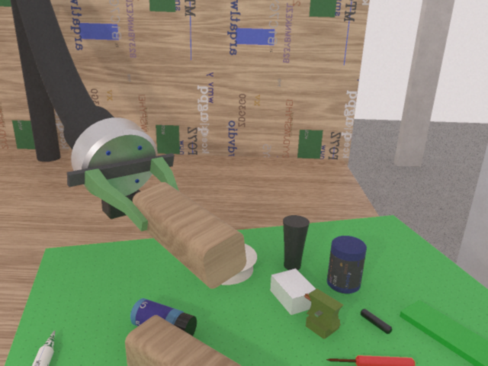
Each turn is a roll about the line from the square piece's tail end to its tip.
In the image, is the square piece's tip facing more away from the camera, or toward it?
Toward

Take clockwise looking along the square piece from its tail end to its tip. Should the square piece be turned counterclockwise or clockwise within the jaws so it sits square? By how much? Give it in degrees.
Counterclockwise, 12°

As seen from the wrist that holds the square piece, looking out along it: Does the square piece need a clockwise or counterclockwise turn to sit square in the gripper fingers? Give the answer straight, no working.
Counterclockwise

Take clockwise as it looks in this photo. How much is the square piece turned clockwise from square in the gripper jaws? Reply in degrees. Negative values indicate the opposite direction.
-12
